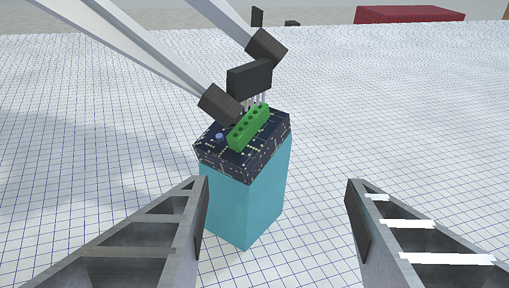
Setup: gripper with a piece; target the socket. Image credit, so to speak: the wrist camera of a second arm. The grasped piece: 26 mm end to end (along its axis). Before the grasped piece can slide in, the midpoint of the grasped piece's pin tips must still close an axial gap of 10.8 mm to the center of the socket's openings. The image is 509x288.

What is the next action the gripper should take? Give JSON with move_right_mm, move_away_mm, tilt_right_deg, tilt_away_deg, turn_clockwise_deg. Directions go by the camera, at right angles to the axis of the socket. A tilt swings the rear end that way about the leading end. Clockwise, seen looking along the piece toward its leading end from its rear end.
{"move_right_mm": -2.1, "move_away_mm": 2.8, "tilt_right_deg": -14, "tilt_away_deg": -16, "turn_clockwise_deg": -4}
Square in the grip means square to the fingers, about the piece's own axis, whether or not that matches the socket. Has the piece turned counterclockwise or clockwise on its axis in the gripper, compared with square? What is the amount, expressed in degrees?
clockwise, 3 degrees
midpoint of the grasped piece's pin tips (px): (249,109)
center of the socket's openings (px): (247,120)
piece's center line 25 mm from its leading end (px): (251,66)
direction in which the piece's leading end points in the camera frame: [-0.05, 0.85, 0.52]
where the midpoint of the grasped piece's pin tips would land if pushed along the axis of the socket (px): (252,122)
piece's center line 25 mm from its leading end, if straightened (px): (241,73)
